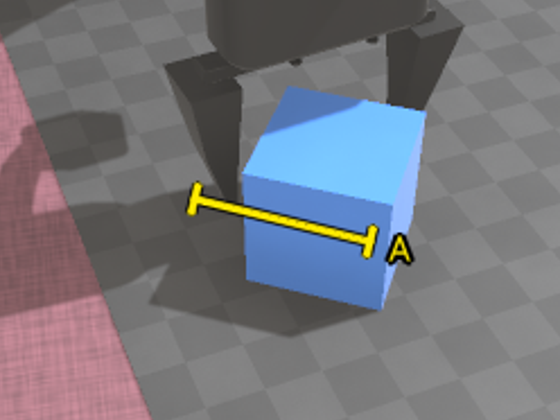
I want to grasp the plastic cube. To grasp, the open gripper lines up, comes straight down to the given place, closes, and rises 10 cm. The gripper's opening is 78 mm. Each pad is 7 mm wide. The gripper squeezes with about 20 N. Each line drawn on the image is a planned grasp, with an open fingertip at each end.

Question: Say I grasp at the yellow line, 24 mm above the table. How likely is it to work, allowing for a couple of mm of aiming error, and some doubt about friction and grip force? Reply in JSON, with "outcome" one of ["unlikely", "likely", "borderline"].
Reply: {"outcome": "unlikely"}
